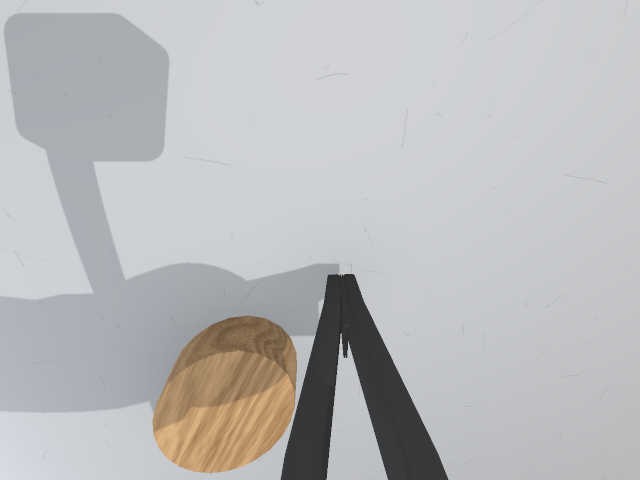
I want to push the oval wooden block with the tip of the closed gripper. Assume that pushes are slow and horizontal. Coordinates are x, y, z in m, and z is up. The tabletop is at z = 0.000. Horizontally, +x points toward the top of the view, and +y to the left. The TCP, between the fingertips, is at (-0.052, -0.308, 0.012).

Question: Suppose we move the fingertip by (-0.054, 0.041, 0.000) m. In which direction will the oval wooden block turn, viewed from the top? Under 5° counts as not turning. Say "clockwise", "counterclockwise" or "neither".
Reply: neither
